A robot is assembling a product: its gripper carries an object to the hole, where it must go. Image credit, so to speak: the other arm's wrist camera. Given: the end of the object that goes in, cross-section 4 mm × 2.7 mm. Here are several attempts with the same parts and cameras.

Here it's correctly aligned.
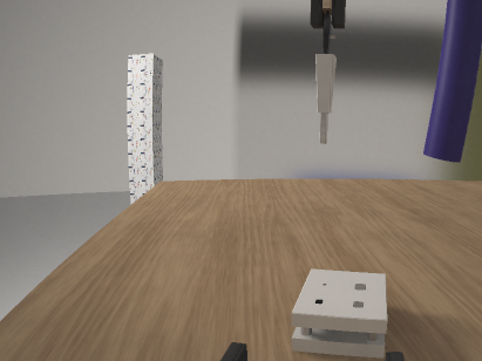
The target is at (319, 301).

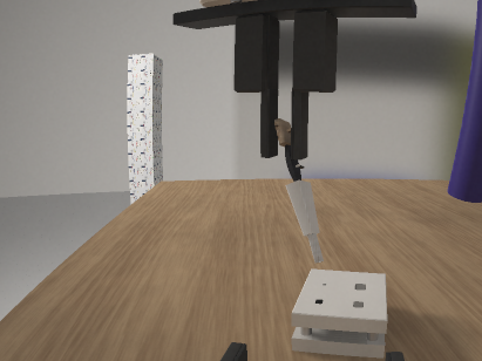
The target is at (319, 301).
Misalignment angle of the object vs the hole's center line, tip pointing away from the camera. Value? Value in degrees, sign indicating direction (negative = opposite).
-24.1
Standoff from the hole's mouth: 19.4 mm

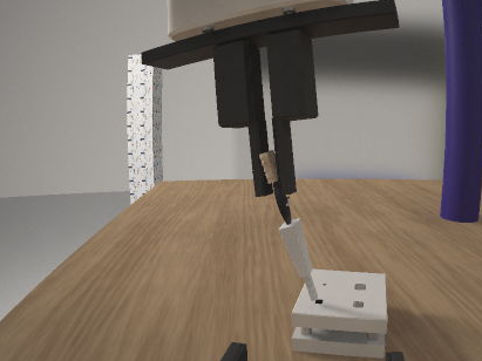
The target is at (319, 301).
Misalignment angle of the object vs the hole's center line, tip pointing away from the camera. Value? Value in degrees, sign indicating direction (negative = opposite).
-1.1
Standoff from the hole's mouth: 2.4 mm

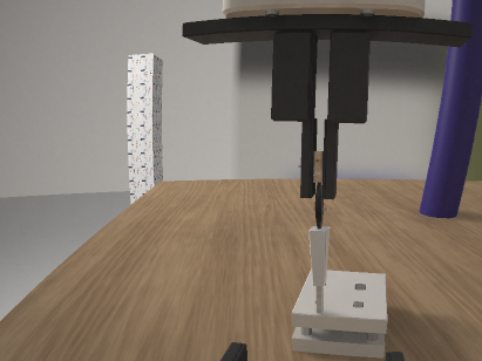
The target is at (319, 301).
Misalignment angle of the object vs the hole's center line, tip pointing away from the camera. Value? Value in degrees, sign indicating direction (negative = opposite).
-6.4
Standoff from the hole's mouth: 0.4 mm

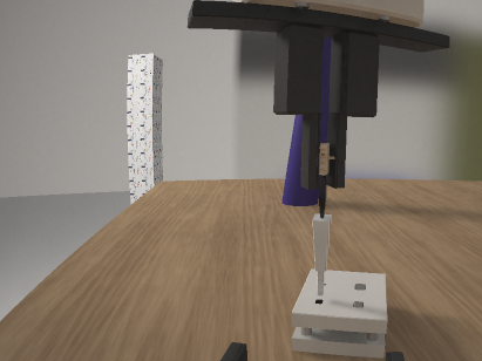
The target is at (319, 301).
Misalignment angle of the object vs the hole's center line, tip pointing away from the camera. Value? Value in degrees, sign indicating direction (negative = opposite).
0.4
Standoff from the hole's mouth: 2.7 mm

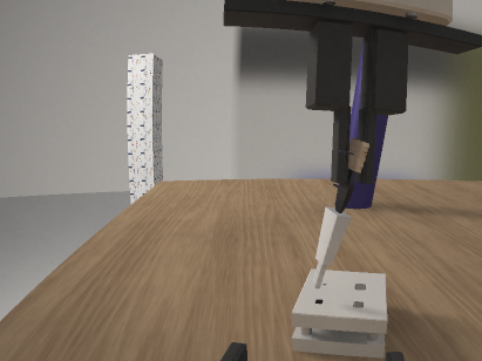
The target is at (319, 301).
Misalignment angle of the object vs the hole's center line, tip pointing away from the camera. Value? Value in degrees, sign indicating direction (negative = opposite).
1.0
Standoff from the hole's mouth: 6.7 mm

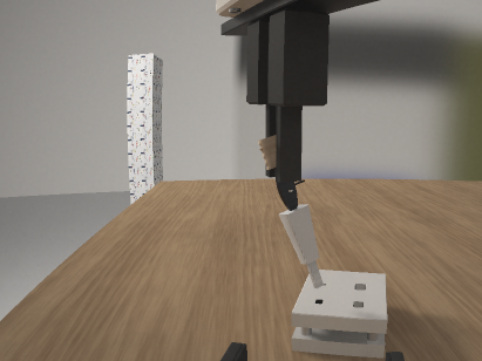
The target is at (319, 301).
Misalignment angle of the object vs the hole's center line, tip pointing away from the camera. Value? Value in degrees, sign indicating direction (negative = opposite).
0.4
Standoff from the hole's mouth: 8.8 mm

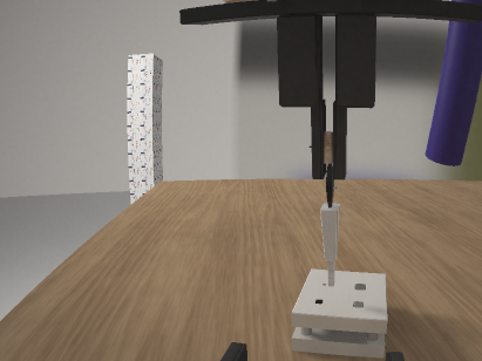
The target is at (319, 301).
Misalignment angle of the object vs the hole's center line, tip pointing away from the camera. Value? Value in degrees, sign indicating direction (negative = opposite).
1.8
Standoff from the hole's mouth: 7.8 mm
